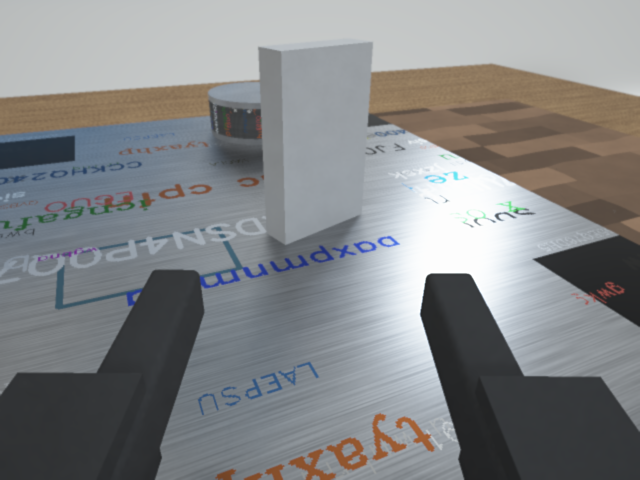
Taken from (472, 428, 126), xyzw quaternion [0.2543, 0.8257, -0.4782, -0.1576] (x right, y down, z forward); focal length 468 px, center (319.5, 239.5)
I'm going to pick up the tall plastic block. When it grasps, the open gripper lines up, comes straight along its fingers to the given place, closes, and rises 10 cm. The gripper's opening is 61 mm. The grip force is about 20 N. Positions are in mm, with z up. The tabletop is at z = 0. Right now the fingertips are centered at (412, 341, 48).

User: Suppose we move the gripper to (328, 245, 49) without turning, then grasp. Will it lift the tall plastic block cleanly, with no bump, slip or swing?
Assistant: No
